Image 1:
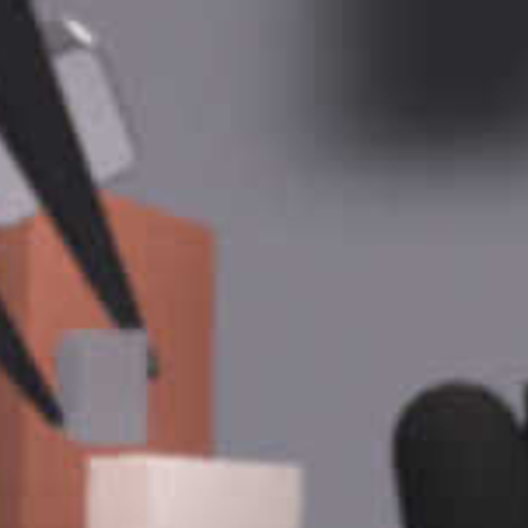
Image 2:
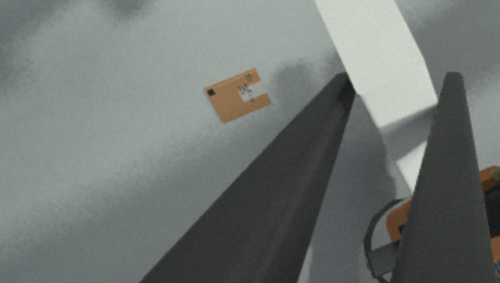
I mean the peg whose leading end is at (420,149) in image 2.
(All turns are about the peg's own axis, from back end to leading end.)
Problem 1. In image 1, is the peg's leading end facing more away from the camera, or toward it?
toward
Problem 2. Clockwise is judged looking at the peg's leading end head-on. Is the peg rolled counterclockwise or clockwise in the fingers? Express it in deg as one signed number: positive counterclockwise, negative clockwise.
-29
